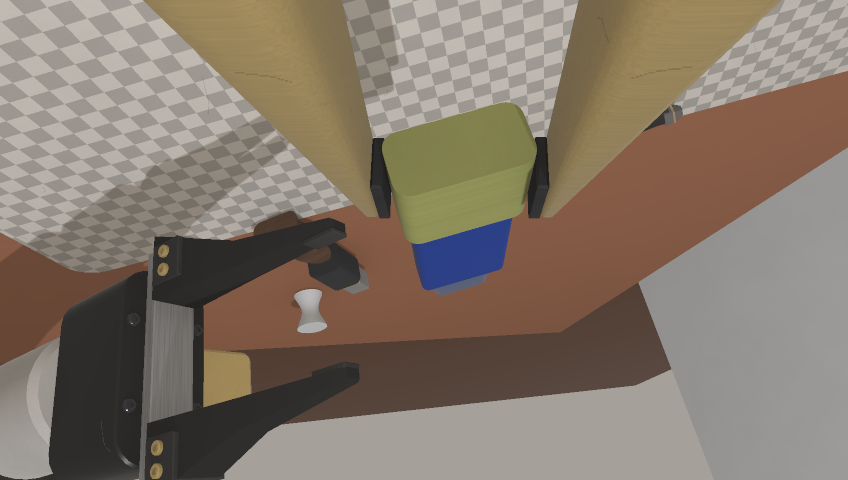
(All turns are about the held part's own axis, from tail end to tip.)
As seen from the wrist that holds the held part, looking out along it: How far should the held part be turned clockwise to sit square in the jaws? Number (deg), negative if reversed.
17.3
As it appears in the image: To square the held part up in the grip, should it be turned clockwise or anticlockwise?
clockwise
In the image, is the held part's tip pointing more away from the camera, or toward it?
away
